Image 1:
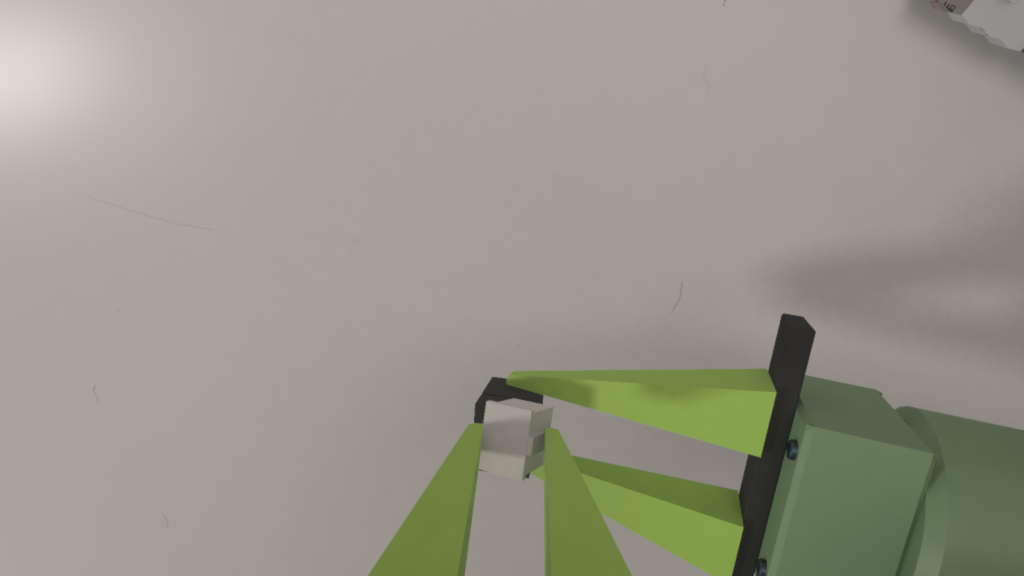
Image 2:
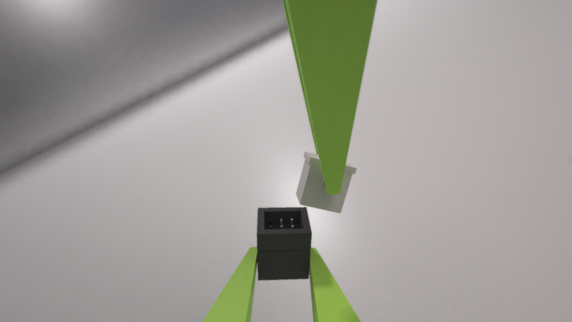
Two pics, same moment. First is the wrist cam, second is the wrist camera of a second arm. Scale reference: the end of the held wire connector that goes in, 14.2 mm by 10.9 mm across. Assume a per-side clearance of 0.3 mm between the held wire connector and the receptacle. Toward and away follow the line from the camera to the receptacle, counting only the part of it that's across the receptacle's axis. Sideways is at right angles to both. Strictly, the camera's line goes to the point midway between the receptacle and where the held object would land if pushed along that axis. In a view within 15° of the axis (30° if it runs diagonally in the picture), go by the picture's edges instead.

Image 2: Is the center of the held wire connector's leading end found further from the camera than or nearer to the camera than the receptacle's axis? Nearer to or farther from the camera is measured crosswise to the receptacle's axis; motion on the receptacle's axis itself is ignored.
nearer

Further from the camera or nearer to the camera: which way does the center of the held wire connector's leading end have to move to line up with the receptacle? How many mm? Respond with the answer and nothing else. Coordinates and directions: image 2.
further, 8 mm

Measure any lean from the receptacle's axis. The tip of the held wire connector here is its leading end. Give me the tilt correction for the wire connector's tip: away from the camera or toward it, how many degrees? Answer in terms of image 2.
Away from the camera, 16°

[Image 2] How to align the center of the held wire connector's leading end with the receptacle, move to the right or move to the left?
left

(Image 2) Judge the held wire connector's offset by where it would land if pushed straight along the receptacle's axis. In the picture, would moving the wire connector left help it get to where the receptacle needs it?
Yes

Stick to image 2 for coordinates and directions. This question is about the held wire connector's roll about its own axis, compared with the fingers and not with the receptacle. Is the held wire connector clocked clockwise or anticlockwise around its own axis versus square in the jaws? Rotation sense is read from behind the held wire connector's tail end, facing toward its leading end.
clockwise

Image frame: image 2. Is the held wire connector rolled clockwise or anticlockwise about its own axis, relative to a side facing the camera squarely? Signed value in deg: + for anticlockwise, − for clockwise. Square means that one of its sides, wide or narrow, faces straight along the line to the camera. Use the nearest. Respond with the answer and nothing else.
16
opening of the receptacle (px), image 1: [501, 441]
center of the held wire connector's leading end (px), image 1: [529, 430]
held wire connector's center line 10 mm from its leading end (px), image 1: [514, 436]
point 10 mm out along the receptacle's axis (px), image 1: [494, 458]
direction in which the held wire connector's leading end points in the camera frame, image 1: [0.40, 0.08, 0.91]
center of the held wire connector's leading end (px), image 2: [317, 203]
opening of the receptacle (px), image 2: [283, 219]
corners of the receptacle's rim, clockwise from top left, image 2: [264, 211], [300, 210], [303, 228], [264, 229]
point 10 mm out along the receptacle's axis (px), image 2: [283, 197]
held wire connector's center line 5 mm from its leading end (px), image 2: [321, 190]
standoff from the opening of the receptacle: 13 mm
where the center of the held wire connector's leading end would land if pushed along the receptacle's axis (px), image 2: [314, 234]
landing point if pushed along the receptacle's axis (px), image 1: [537, 409]
